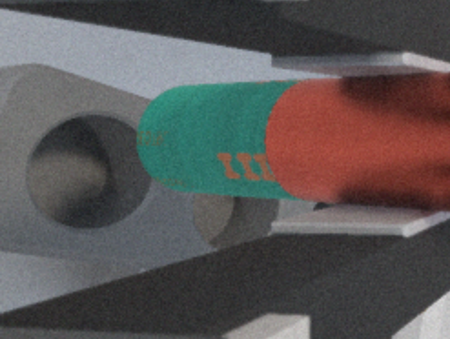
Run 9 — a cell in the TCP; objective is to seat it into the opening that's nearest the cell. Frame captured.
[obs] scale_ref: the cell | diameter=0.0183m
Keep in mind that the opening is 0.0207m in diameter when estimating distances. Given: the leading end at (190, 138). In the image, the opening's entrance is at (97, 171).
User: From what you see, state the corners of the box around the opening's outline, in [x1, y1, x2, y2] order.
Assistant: [31, 115, 155, 229]
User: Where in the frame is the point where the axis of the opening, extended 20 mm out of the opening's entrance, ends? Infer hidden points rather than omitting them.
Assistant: (162, 173)
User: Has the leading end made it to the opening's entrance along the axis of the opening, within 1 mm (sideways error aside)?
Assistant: no
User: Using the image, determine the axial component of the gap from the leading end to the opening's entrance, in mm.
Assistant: 22 mm
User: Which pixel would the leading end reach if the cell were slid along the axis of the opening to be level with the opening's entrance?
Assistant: (120, 139)
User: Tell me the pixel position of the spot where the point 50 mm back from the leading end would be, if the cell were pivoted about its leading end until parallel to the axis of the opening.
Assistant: (413, 134)
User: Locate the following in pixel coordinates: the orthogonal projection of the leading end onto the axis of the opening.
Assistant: (167, 173)
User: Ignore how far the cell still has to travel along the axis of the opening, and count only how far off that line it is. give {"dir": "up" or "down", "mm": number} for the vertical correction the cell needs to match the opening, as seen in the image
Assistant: {"dir": "down", "mm": 6}
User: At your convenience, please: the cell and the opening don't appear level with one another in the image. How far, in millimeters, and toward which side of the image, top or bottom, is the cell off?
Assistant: Toward the top, 6 mm
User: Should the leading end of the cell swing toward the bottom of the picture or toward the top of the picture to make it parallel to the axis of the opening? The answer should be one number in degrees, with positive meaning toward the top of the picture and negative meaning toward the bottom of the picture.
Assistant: -1
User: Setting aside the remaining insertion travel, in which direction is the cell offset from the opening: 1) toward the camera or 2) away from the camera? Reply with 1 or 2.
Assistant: 2
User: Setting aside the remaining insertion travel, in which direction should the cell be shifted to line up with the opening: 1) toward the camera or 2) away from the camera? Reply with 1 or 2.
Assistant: 1
